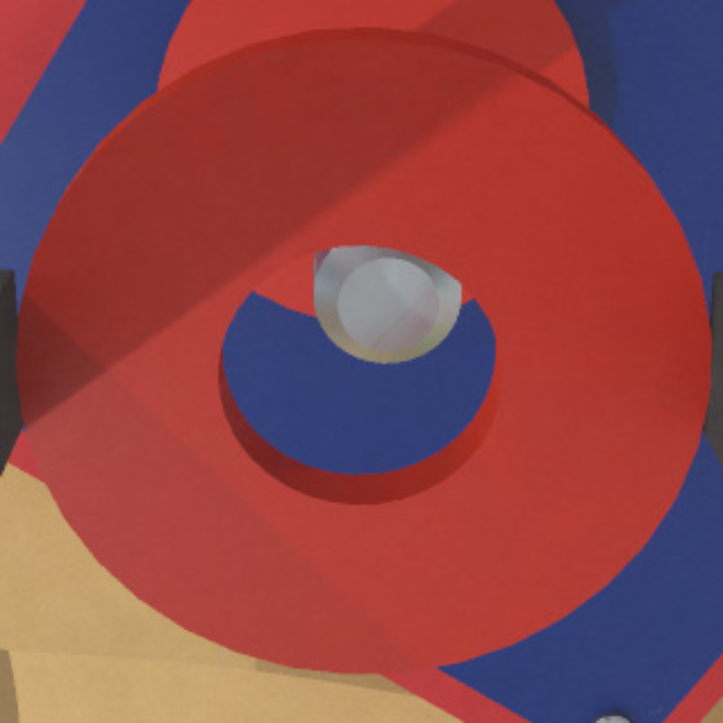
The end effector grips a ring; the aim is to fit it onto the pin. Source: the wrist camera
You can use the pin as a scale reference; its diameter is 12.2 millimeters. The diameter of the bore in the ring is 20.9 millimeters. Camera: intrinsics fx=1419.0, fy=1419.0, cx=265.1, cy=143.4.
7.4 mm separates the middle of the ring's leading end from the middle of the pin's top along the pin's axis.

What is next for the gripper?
It's lined up and straight, so push it straight on.
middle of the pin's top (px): (388, 305)
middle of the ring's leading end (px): (358, 353)
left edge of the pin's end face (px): (337, 308)
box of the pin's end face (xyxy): [337, 258, 438, 351]
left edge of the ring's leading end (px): (31, 372)
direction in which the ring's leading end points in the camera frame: [0.04, -0.28, 0.96]
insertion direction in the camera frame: [0.04, -0.28, 0.96]
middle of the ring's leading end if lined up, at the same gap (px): (392, 343)
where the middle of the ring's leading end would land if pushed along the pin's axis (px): (356, 314)
